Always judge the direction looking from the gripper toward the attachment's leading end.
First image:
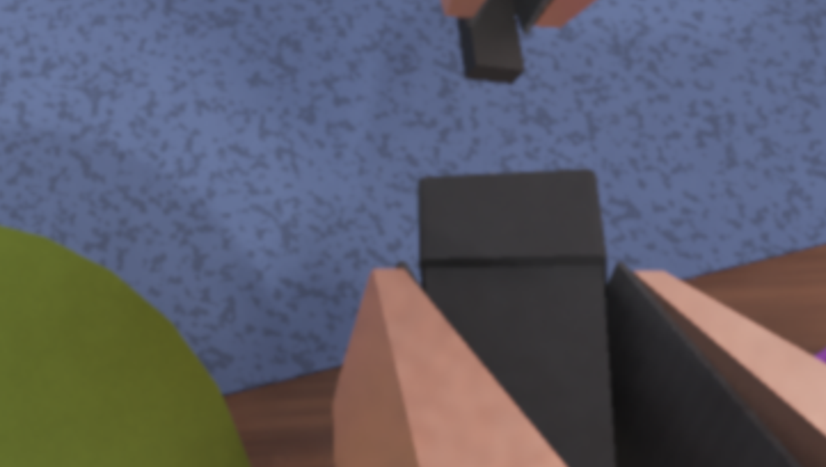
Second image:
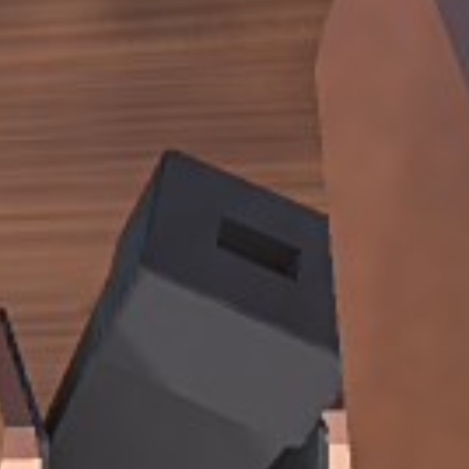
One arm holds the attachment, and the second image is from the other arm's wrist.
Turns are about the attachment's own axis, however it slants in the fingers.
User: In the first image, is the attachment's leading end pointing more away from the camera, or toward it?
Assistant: Away
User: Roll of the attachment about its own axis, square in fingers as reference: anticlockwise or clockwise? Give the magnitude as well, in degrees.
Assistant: 24 degrees anticlockwise
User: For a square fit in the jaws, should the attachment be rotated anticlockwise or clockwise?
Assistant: Clockwise
